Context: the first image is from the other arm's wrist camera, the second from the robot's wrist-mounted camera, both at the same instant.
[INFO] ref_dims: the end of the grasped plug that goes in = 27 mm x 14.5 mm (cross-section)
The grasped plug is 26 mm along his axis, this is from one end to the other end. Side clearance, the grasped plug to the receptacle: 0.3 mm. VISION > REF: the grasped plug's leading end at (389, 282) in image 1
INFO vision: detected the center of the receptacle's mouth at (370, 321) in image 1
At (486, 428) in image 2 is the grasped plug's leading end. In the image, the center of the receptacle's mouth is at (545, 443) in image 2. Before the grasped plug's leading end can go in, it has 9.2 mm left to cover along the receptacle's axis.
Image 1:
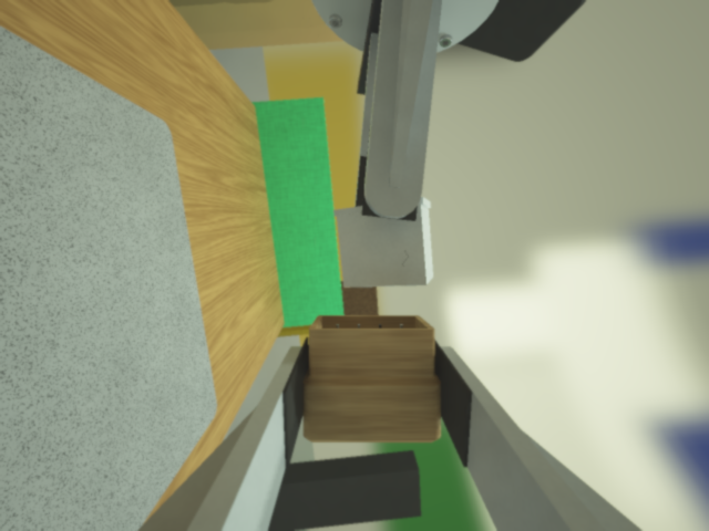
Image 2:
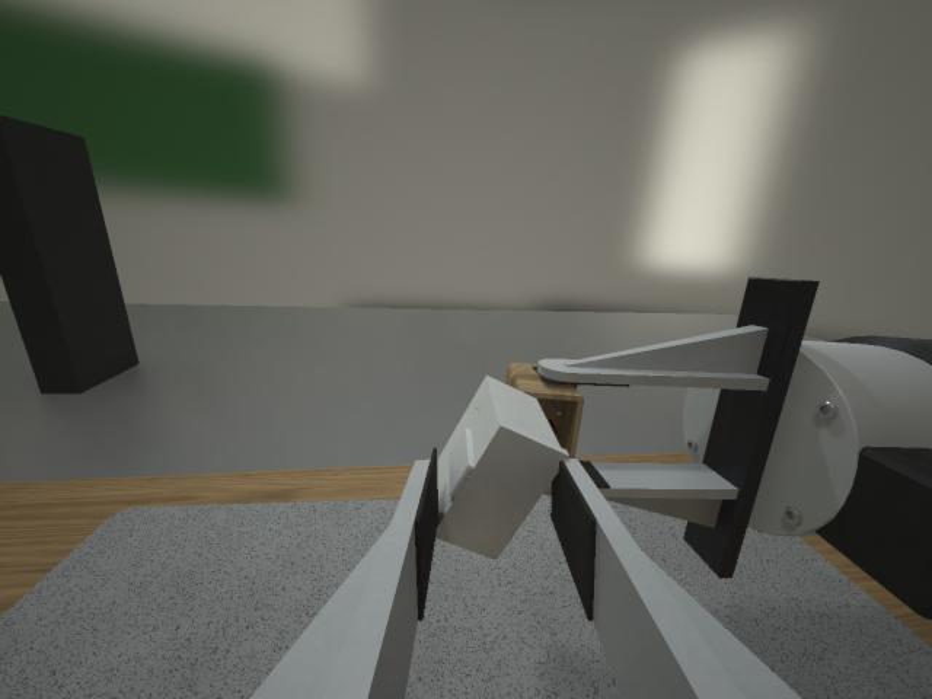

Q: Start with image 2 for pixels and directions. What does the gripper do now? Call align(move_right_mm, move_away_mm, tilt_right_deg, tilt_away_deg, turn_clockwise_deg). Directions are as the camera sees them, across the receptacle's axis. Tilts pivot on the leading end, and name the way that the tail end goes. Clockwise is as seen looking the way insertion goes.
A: align(14.9, 13.0, -2, -7, -23)
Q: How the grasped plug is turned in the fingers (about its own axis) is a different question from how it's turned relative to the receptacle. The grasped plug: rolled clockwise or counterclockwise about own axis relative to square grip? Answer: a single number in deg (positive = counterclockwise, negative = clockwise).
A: -29
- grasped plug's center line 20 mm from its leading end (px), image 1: (383, 222)
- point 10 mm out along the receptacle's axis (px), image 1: (370, 284)
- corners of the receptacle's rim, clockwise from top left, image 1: (322, 316), (414, 316), (428, 328), (315, 328)
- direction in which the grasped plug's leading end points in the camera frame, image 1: [0.10, 0.99, 0.09]
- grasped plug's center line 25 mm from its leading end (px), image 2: (497, 495)
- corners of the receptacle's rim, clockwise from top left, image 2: (525, 396), (578, 401), (564, 488), (514, 483)
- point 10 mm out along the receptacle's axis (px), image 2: (552, 461)
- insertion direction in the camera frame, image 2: [0.02, -0.23, 0.97]
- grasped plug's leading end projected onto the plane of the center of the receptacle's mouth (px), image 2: (485, 414)
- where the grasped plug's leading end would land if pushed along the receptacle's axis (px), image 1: (389, 309)
